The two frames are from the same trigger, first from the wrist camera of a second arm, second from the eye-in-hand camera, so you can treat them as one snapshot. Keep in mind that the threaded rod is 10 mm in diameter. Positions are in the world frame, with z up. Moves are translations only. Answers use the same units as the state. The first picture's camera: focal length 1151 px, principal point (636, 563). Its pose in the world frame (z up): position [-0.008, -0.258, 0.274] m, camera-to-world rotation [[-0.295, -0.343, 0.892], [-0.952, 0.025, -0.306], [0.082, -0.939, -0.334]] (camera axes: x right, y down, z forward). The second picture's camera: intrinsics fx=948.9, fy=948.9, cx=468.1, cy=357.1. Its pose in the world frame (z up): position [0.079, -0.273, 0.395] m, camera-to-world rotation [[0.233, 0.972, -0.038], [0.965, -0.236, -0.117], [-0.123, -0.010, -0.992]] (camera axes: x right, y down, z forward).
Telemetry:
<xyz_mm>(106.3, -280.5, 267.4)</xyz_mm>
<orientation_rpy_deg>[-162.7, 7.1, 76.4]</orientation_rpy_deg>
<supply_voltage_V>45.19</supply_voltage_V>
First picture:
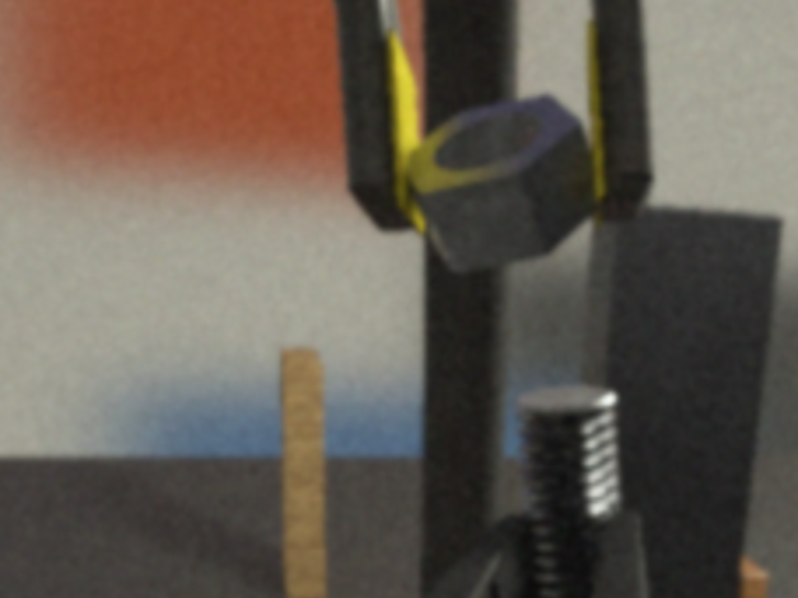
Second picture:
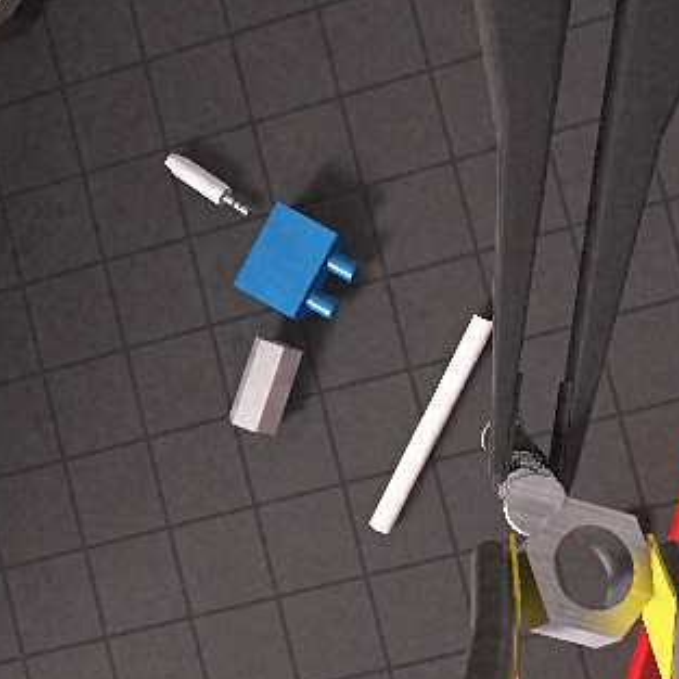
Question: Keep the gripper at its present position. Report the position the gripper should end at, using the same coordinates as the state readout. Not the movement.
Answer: (106.3, -280.5, 267.4)
